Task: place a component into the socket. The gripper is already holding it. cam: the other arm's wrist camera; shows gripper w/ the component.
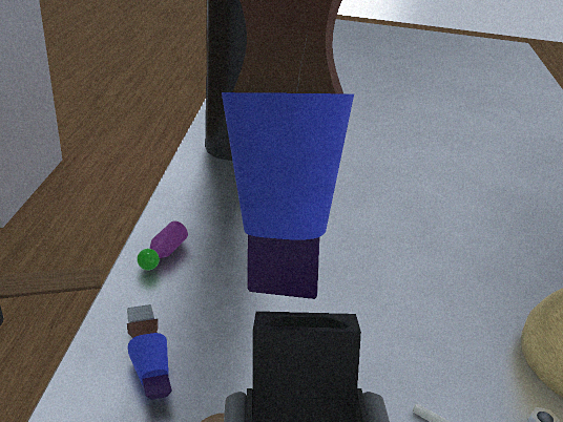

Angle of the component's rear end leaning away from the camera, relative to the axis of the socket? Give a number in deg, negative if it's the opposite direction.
0
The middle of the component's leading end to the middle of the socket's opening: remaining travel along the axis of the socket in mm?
2.9 mm
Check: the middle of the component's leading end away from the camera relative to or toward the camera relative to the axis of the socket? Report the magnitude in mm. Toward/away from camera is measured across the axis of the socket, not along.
9.9 mm away
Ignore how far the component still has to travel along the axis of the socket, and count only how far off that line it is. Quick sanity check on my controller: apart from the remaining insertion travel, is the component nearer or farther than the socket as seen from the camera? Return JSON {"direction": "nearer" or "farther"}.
{"direction": "farther"}
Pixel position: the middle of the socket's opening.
[306, 321]
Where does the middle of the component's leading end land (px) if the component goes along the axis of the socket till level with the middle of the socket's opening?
[283, 304]
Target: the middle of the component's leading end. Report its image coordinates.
[284, 292]
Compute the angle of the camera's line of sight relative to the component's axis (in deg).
71
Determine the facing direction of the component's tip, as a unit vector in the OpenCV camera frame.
[-0.01, 0.95, 0.30]
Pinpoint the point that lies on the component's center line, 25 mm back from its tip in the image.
[286, 182]
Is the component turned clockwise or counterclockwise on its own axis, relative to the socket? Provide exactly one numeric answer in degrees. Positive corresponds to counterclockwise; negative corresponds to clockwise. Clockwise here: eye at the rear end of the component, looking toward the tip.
-15
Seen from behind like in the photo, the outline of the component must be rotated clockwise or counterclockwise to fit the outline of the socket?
counterclockwise
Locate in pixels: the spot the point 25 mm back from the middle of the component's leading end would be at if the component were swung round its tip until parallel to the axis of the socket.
[286, 182]
